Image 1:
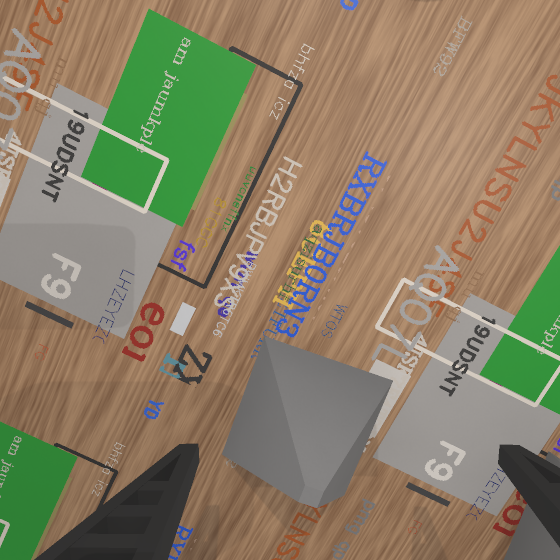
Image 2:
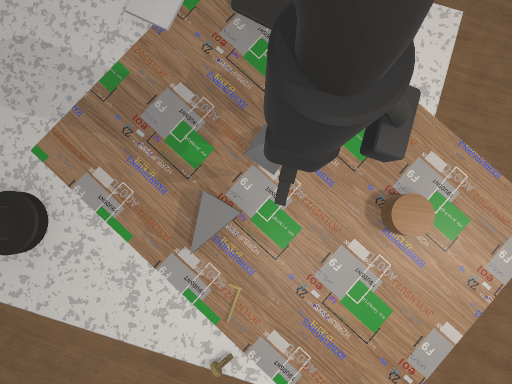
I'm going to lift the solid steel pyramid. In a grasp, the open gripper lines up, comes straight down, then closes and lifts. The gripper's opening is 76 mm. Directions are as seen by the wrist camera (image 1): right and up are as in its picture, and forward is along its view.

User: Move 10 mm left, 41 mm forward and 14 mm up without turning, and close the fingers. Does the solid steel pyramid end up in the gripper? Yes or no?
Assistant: No
